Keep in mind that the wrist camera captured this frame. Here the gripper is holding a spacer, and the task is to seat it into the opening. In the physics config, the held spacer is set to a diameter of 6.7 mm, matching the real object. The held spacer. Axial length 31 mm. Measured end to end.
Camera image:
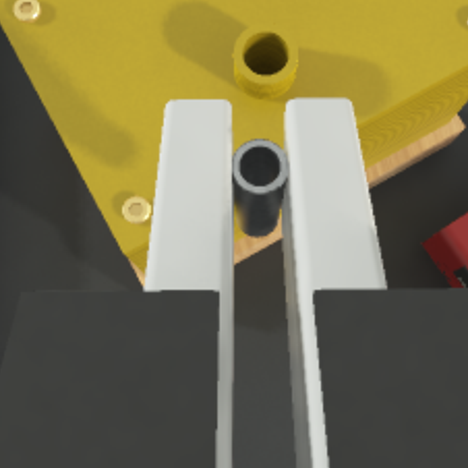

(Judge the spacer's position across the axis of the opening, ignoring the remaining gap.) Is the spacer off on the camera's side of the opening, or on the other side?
the camera's side

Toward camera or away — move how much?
29 mm away from the camera.
